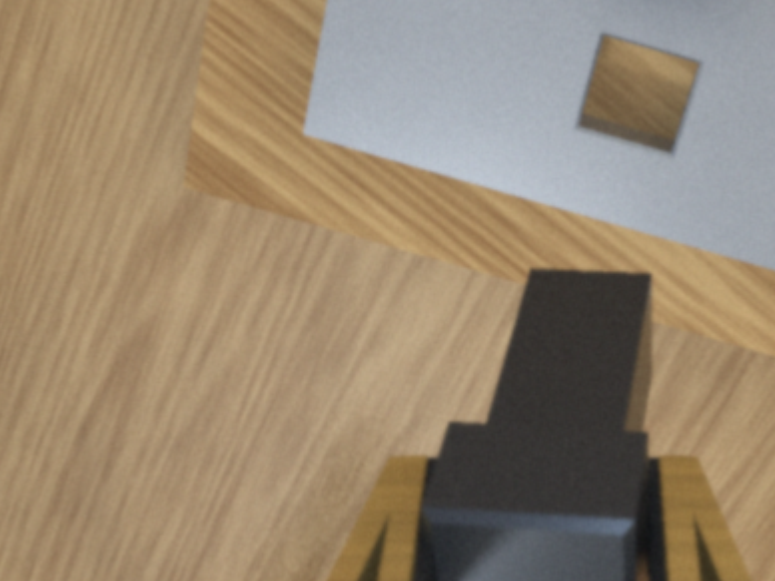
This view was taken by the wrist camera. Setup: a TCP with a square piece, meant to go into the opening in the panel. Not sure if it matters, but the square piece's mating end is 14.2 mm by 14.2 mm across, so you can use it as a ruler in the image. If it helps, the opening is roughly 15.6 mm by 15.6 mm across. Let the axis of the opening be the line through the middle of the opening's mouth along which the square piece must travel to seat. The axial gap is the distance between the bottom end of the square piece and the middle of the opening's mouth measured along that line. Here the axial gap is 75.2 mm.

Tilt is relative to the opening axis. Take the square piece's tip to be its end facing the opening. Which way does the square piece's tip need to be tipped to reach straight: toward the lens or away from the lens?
Away from the lens, by 6°.
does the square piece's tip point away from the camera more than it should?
no
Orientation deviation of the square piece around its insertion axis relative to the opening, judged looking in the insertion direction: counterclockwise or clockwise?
counterclockwise
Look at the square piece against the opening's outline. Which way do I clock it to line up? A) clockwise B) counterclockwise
A
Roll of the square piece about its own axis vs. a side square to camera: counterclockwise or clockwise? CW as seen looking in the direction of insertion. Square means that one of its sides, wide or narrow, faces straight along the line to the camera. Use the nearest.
counterclockwise
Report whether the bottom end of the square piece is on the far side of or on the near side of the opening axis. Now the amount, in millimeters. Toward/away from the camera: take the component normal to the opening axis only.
far side, 0.2 mm
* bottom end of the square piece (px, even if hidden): (593, 318)
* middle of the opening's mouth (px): (637, 96)
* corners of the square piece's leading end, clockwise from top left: (536, 269), (647, 274), (647, 365), (541, 360)
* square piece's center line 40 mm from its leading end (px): (543, 542)
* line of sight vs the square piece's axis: 35°
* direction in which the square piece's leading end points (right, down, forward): [0.13, -0.61, 0.78]
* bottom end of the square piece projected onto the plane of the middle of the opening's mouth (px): (639, 98)
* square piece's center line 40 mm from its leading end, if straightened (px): (553, 509)
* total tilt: 6°
